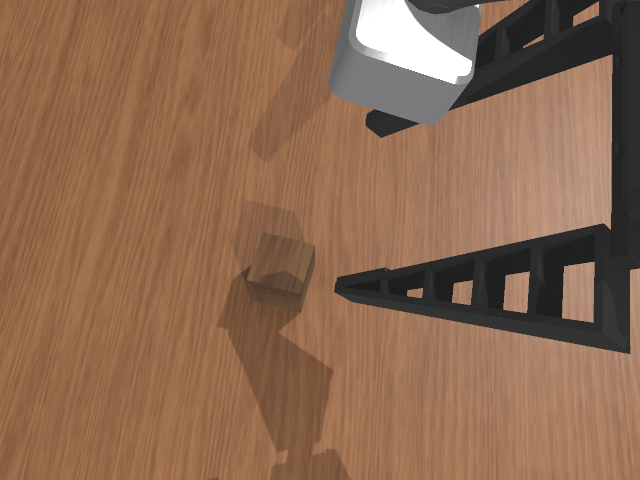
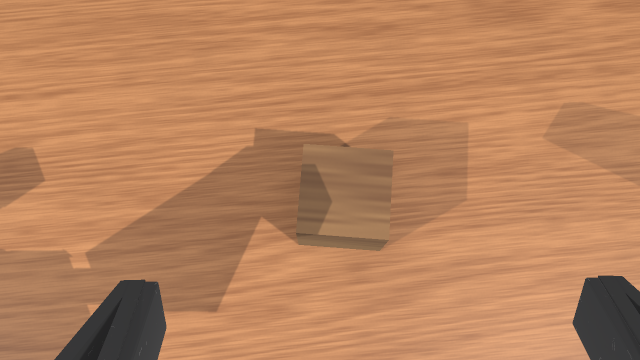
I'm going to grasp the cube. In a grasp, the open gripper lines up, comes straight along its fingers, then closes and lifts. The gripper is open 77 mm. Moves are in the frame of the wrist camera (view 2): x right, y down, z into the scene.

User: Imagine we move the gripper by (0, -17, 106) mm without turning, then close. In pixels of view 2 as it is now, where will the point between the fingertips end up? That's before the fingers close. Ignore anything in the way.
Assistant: (345, 196)

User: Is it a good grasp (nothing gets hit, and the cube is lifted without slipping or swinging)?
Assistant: Yes.
